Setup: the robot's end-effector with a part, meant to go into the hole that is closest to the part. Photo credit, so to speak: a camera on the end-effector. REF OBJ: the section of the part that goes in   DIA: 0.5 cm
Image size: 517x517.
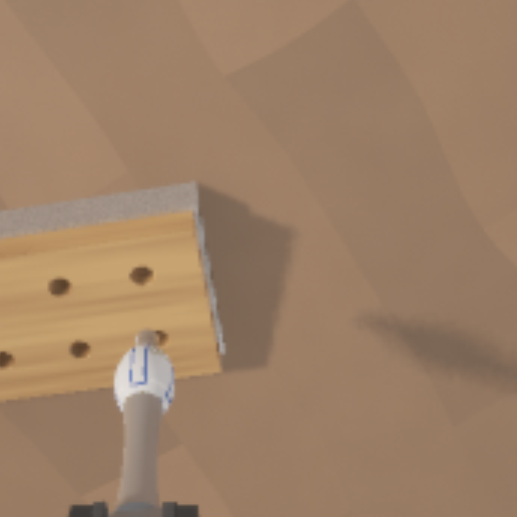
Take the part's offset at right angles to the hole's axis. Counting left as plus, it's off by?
-2.0 mm
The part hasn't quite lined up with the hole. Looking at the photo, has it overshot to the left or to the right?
It has overshot to the right.
